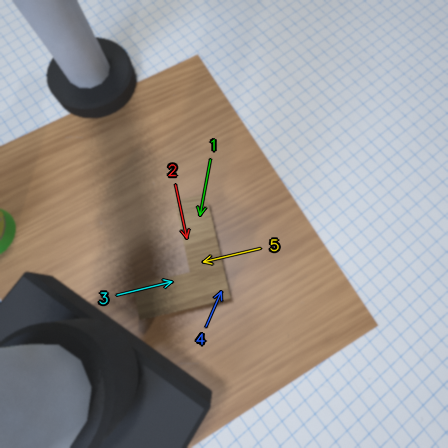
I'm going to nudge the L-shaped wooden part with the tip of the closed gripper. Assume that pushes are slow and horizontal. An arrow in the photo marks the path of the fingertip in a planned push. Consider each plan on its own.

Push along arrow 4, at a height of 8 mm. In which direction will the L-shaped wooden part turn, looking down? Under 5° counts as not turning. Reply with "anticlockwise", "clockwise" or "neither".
anticlockwise

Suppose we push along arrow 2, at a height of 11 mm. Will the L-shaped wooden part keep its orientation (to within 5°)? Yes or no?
Yes

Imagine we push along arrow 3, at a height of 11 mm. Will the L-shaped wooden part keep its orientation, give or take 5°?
No.
